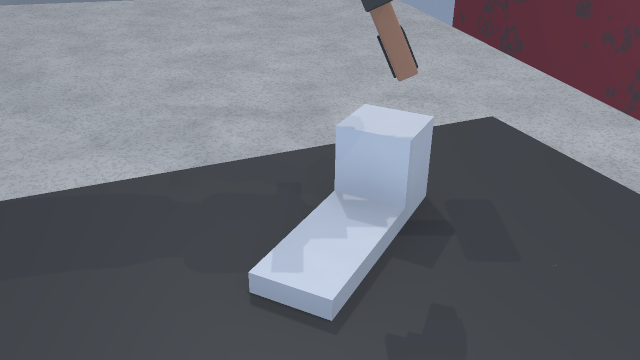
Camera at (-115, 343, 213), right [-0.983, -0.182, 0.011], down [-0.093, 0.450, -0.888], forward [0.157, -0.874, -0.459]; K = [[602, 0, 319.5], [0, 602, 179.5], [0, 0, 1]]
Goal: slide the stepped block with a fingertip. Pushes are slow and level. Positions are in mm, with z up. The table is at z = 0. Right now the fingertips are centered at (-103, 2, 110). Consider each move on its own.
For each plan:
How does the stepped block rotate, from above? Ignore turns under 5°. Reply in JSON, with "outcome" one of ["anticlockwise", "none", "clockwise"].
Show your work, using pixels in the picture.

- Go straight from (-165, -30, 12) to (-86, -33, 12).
Center of mass: (368, 188)
Path: (487, 202) to (372, 189)
Looking along the push, its line passes 20 mm right of the center of mass.
Pushing on the right turns it counterclockwise.
Answer: {"outcome": "anticlockwise"}

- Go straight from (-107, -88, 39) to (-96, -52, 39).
Center of mass: (368, 188)
Path: (409, 126) to (392, 144)
The line of the push goes through the center of mass.
That leaves almost no lever to turn it.
Answer: {"outcome": "none"}

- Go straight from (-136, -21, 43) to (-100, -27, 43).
Center of mass: (368, 188)
Path: (450, 164) to (394, 155)
Looking along the push, its line passes 16 mm right of the center of mass.
Pushing on the right turns it counterclockwise.
Answer: {"outcome": "anticlockwise"}

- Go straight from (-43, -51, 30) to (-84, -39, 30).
Center of mass: (368, 188)
Path: (318, 150) to (372, 163)
Looking along the push, its line passes 25 mm left of the center of mass.
Pushing on the left turns it clockwise.
Answer: {"outcome": "clockwise"}

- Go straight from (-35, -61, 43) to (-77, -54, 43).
Center of mass: (368, 188)
Path: (310, 128) to (365, 136)
Looking along the push, its line passes 39 mm left of the center of mass.
Pushing on the left turns it clockwise.
Answer: {"outcome": "clockwise"}
